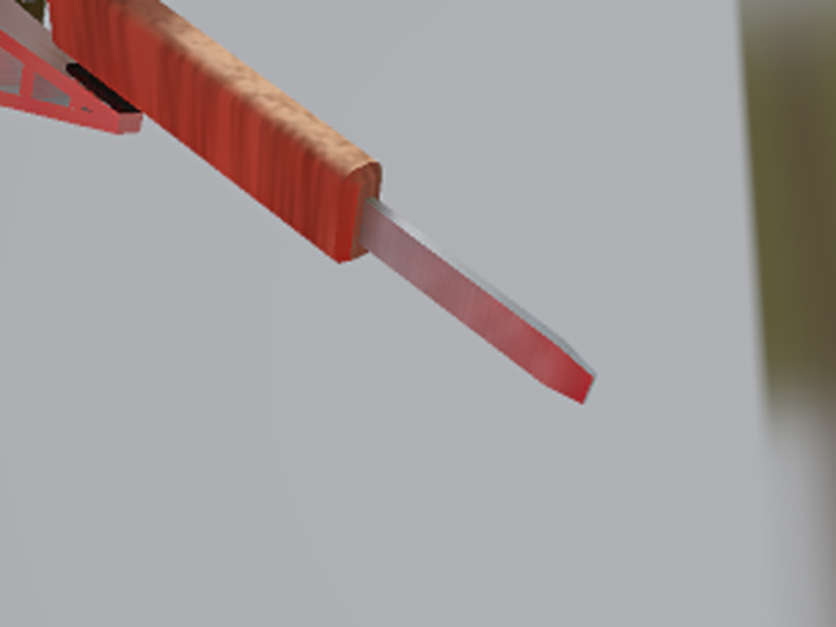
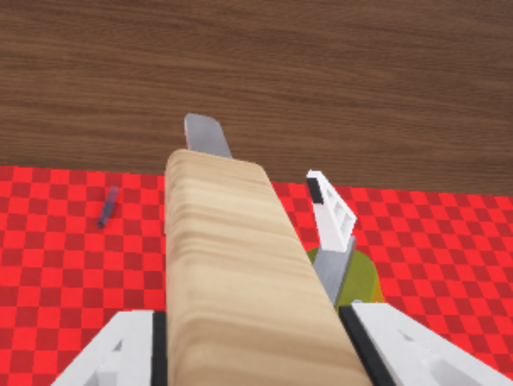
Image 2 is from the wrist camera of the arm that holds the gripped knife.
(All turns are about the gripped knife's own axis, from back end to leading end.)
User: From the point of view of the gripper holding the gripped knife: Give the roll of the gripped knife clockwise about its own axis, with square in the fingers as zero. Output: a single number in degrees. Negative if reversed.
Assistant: 14
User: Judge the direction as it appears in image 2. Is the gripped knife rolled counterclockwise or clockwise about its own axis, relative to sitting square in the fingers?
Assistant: clockwise
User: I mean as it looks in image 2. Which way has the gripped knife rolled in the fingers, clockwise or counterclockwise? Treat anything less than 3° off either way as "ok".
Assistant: clockwise
